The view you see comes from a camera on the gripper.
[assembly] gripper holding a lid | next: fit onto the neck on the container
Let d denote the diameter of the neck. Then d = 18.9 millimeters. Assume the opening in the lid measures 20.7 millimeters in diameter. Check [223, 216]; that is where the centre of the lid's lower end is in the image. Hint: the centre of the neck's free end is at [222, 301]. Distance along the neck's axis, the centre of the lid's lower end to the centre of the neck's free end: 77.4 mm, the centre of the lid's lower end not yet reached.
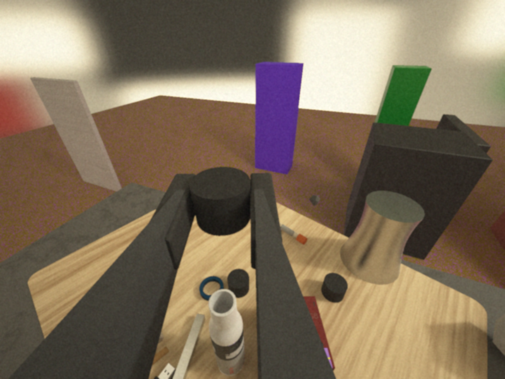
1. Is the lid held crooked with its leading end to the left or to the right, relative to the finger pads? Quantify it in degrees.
Right, 0.1 degrees

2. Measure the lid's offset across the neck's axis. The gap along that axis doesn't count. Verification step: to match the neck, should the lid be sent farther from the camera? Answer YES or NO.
YES

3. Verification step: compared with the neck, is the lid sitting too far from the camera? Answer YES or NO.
NO

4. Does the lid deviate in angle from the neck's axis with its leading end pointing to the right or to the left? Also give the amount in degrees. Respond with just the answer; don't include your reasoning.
Right, 0.1 degrees

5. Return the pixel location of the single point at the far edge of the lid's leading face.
[221, 200]

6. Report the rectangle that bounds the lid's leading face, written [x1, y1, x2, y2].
[196, 200, 250, 236]

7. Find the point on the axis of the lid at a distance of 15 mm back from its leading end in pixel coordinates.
[221, 190]

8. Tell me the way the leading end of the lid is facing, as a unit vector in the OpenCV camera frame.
[0.01, 0.82, 0.57]

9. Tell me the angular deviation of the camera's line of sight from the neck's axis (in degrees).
29.1 degrees

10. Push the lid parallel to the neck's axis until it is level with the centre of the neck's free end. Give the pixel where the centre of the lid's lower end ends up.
[232, 302]

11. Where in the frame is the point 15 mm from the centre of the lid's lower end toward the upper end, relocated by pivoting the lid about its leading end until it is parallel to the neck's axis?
[221, 190]
